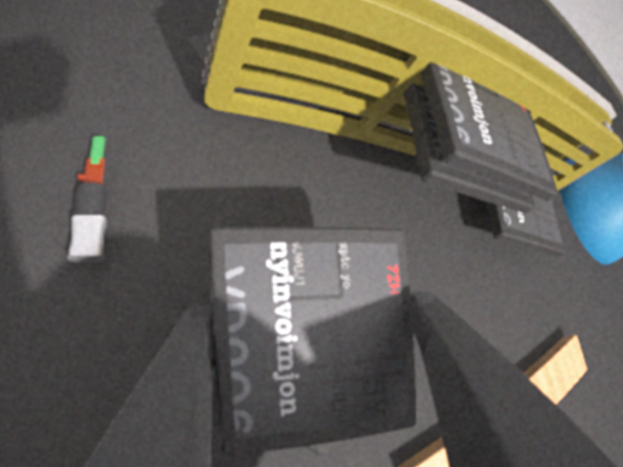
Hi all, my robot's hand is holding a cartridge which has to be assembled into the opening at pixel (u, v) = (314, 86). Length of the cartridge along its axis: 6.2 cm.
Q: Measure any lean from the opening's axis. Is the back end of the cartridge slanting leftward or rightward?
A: It slants rightward.
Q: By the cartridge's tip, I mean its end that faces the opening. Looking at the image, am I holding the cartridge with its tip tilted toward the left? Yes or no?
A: Yes
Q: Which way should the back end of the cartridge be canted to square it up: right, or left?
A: It should be canted left.
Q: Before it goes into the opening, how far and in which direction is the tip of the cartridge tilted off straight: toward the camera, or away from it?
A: 12° toward the camera
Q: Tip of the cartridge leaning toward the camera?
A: Yes
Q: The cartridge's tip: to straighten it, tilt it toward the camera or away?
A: Away, by 12°.
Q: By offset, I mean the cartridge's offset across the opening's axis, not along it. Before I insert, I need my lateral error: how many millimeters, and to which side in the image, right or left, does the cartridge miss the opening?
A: 3.0 mm, left
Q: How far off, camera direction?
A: 10.5 mm too close to the camera.
